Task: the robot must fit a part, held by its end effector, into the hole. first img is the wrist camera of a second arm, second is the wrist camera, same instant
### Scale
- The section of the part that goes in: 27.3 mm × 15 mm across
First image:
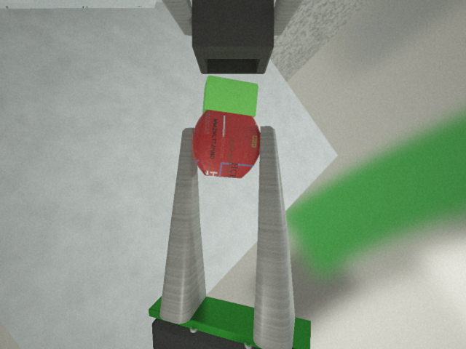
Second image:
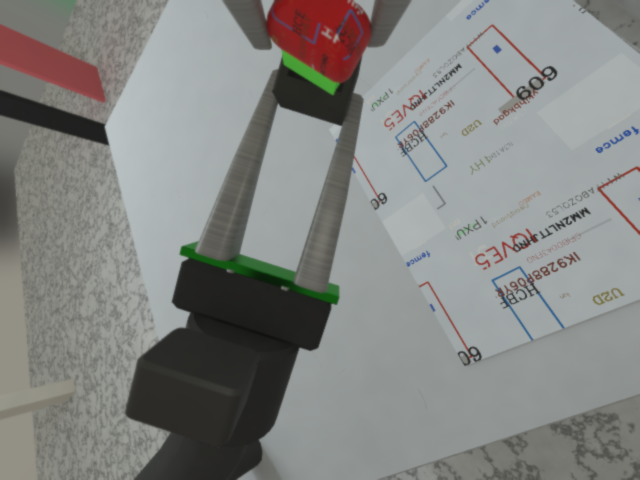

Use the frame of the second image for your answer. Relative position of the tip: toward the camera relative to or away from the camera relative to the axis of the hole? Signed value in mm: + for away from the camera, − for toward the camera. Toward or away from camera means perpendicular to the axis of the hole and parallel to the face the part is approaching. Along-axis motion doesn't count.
-4.7
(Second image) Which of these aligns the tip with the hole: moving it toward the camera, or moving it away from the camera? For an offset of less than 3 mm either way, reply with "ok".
away
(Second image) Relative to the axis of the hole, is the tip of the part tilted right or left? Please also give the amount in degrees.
4.6 deg left
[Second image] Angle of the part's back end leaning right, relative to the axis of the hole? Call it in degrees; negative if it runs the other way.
4.6
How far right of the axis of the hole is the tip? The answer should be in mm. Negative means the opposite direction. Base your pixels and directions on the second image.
-1.4
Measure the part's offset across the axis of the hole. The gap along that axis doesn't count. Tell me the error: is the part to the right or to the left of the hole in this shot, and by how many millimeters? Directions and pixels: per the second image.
To the left, 1.4 millimeters
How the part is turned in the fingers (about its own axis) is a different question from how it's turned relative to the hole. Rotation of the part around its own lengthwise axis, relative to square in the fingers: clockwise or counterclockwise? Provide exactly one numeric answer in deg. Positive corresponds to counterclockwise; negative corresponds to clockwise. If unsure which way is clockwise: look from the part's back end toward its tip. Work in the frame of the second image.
-31.0
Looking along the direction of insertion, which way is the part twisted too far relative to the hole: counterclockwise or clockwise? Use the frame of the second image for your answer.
clockwise
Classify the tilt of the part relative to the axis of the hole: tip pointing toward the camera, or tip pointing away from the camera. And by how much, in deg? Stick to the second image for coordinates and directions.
2.3 deg away
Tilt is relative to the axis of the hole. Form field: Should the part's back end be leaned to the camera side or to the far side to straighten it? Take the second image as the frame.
The back end should be leaned 2.3° to the far side.
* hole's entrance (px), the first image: (232, 66)
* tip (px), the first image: (230, 84)
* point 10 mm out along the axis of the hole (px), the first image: (232, 83)
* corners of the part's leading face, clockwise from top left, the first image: (208, 75), (257, 83), (249, 91), (206, 84)
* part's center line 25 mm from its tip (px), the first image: (226, 129)
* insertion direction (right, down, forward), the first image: [0.00, -1.00, -0.03]
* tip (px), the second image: (316, 66)
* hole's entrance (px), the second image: (319, 67)
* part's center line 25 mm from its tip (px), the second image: (318, 41)
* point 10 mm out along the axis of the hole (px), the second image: (318, 58)
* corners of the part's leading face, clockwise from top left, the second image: (300, 38), (346, 68), (332, 94), (285, 65)
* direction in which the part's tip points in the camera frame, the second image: [-0.04, -0.14, 0.99]
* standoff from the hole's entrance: 11.8 mm
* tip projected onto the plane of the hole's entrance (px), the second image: (317, 76)
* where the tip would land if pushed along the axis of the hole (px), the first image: (230, 62)
